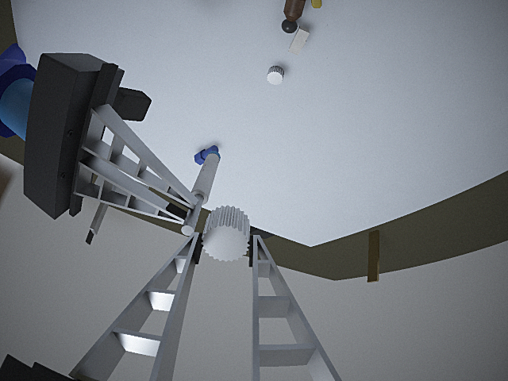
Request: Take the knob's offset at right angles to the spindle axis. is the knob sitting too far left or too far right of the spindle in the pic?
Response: too far right
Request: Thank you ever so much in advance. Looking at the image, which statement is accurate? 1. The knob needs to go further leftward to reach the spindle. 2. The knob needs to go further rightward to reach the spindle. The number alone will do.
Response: 1
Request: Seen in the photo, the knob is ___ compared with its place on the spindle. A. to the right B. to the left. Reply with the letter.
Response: A
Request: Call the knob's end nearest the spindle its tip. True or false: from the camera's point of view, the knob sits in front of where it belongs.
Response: True
